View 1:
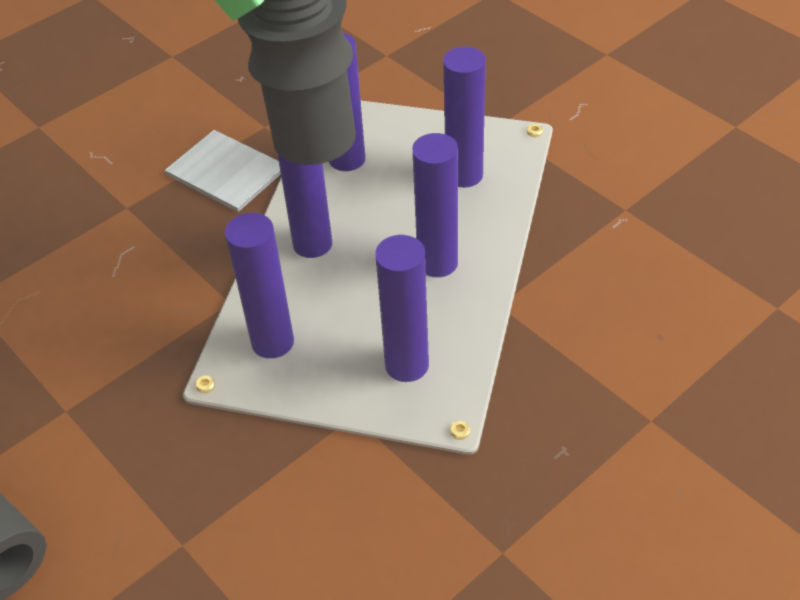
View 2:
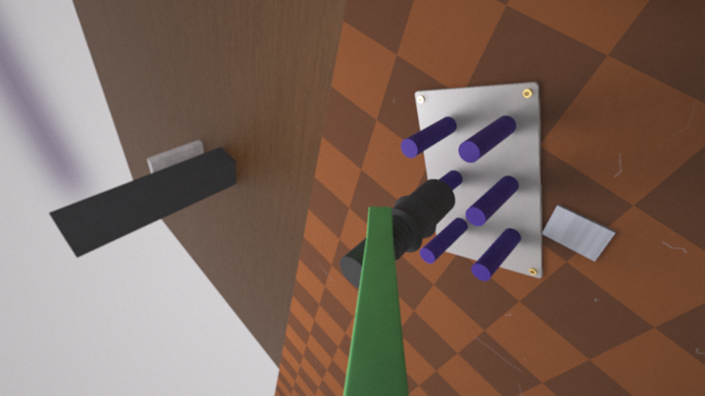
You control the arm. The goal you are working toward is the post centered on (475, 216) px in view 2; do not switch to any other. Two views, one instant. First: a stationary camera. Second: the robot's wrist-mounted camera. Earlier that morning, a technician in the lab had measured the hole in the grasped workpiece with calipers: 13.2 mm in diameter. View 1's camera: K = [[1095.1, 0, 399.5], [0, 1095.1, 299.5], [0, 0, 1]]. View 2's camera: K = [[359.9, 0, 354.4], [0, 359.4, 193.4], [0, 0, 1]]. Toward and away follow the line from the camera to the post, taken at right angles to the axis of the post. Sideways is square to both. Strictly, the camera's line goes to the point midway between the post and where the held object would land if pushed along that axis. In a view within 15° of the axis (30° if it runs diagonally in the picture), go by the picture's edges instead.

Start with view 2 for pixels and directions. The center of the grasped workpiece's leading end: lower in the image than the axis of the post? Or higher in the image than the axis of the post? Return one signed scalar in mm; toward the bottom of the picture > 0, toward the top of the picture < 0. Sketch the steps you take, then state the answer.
Leading end at [438, 195], post at [475, 216]
Gap along the axis ≈ 14.5 mm
Pushed straight on, it lands at [452, 184]
Its miss has a component of 39.4 px toward the top of the picture
Scale that way ≈ 1.79 px/mm
Offset = 39.4 / 1.79 = 22.0 mm
Final answer: -22.0
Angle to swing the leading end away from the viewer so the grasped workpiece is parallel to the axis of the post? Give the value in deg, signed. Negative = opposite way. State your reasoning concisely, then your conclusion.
Leading end at [438, 195]
50 mm back along its center line: [384, 245]
If it were straight, that would be at [379, 241]
The difference has a component of 0.9 px toward the viewer
At about 1.25 px/mm, that's 0.9 / 1.25 = 0.7 mm
Its tail end leans asin(0.7 / 50) = 1° that way, so its leading end points away from the viewer
Final answer: -1
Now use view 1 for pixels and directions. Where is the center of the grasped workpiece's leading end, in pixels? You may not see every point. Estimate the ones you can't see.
[314, 138]
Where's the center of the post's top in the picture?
[295, 129]
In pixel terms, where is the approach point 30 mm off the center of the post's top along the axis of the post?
[282, 38]
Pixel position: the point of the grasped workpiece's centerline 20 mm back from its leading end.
[303, 72]
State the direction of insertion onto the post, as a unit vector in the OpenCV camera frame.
[0.04, 0.65, 0.76]
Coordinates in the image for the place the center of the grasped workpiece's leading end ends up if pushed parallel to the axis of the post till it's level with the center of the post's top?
[320, 181]
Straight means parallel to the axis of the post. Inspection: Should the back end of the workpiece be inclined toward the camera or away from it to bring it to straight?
The back end should be inclined 3° toward the camera.
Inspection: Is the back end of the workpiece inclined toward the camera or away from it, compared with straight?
The back end is inclined 3° away from the camera.
